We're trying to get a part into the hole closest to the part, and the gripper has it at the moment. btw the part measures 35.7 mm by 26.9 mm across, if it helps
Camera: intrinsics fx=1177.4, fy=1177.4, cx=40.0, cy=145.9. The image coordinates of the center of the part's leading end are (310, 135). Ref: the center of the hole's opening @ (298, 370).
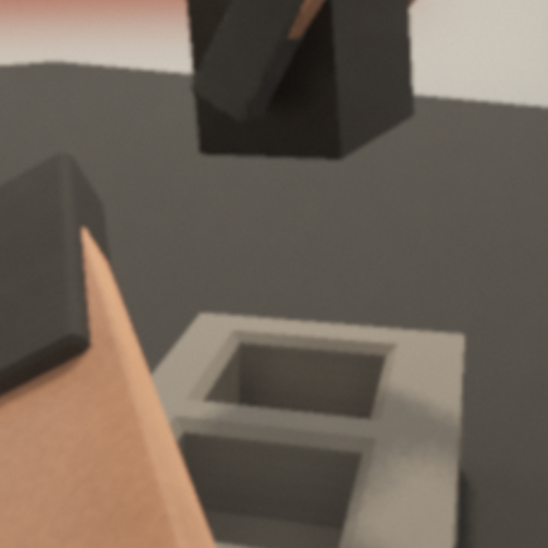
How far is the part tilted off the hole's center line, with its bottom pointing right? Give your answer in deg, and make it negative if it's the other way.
4
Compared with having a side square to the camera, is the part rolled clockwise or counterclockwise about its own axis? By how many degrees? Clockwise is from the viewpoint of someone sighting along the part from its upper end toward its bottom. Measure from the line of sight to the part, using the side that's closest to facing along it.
24° clockwise
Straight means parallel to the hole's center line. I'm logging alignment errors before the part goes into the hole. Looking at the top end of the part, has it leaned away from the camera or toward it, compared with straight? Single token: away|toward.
toward
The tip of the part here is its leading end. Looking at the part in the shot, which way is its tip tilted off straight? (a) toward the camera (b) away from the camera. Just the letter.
b
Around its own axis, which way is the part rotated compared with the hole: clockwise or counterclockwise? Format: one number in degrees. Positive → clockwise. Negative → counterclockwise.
16
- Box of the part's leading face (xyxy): [203, 115, 411, 160]
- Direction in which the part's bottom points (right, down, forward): [0.11, 0.97, 0.20]
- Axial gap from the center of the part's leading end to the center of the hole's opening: 46 mm
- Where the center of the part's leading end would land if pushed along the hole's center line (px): (307, 372)
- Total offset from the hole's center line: 2 mm
